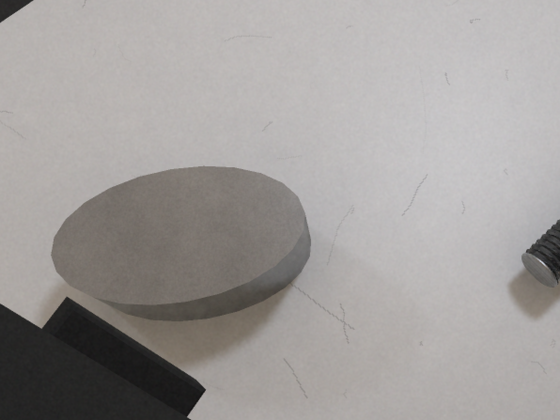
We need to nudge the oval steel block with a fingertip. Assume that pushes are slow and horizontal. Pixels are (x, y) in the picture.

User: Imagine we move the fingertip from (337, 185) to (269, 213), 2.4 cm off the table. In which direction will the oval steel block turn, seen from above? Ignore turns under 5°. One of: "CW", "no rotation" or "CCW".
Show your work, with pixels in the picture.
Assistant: In the picture, it goes mostly left.
The center of mass is at (190, 247).
The push's line passes through the center of mass.
Pushing left, through the center of mass, slides it with almost no turn.
Answer: no rotation
